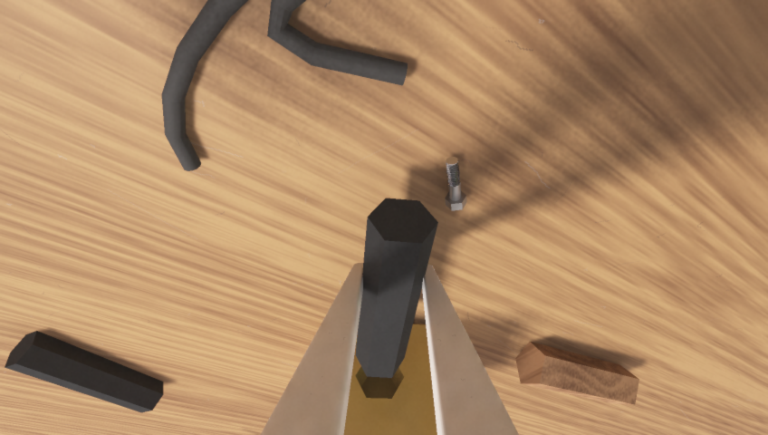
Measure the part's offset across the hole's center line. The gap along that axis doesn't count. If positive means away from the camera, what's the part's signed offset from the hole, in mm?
+2.3 mm

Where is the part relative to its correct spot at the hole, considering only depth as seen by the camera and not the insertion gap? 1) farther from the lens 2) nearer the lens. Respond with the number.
1

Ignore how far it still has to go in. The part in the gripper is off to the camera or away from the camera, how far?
Away from the camera, 2.3 mm.

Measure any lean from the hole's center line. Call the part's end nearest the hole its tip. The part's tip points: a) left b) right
a

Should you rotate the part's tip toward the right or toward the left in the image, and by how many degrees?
Toward the right, 3°

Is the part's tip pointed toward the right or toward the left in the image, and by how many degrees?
Toward the left, 3°

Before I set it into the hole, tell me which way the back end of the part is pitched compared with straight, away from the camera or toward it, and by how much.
Away from the camera by 5°
